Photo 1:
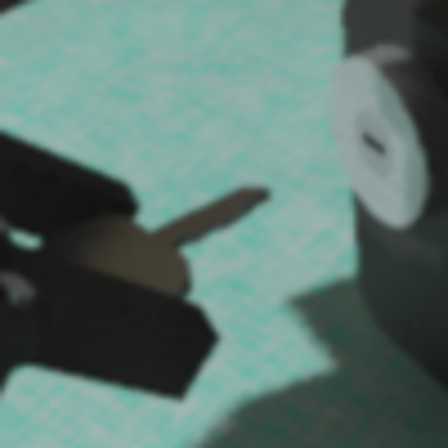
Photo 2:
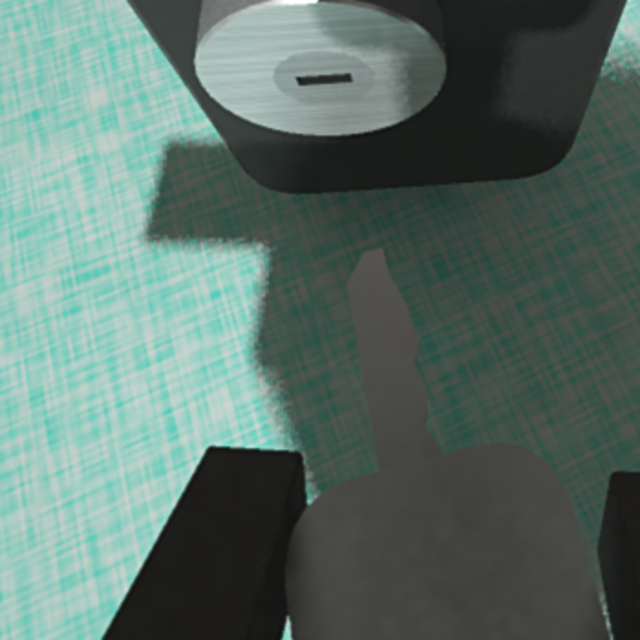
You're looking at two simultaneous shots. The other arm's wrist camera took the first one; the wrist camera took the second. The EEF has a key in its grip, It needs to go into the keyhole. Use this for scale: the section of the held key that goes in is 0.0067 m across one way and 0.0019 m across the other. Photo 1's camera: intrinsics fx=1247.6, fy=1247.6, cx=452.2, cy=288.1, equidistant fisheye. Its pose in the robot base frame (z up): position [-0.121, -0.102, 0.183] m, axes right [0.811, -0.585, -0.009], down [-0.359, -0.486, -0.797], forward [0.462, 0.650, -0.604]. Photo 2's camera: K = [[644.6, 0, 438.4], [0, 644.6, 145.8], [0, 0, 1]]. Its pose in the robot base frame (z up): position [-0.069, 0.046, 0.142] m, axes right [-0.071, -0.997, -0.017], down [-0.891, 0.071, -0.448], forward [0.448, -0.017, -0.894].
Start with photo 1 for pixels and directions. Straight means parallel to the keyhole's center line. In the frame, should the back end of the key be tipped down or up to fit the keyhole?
up
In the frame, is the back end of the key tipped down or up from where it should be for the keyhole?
down
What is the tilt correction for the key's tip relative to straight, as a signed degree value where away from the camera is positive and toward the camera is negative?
-8°
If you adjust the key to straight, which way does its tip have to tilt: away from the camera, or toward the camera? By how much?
Toward the camera, 8 degrees
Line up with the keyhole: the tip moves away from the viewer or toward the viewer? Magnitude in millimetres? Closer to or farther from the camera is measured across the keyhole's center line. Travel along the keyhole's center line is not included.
away, 6.3 mm
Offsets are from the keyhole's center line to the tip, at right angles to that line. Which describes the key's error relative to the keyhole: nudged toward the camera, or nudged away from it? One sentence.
It's nudged toward the camera.
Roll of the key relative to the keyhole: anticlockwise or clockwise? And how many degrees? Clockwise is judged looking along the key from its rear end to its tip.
0 deg
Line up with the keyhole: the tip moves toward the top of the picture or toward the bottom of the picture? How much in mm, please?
up, 1.4 mm
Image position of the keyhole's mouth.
[373, 143]
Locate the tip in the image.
[267, 192]
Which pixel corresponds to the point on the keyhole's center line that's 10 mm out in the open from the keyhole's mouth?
[324, 161]
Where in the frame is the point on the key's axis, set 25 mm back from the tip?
[139, 256]
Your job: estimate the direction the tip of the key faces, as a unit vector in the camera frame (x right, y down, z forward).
[0.70, -0.43, 0.57]
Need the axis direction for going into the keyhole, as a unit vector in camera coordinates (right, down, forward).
[0.81, -0.36, 0.46]
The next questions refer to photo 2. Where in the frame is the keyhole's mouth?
[324, 79]
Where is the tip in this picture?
[374, 252]
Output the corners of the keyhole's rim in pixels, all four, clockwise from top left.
[295, 76], [350, 72], [353, 82], [298, 86]
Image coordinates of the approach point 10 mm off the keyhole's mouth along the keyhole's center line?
[323, 149]
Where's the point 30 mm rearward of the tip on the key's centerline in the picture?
[438, 574]
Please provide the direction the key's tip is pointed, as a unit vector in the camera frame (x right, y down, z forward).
[-0.23, -0.86, 0.45]
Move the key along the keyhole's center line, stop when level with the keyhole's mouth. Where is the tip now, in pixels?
[369, 65]
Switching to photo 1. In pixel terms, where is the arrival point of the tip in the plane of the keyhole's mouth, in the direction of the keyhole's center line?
[392, 145]
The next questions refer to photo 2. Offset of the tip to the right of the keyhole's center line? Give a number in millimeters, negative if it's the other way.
5.6
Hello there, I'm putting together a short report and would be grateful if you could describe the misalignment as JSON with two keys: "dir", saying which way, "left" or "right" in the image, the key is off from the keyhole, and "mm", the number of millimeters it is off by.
{"dir": "right", "mm": 5.6}
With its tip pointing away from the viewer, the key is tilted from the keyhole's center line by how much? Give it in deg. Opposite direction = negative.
2
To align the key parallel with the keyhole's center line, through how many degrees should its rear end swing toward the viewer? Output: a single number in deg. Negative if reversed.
-2
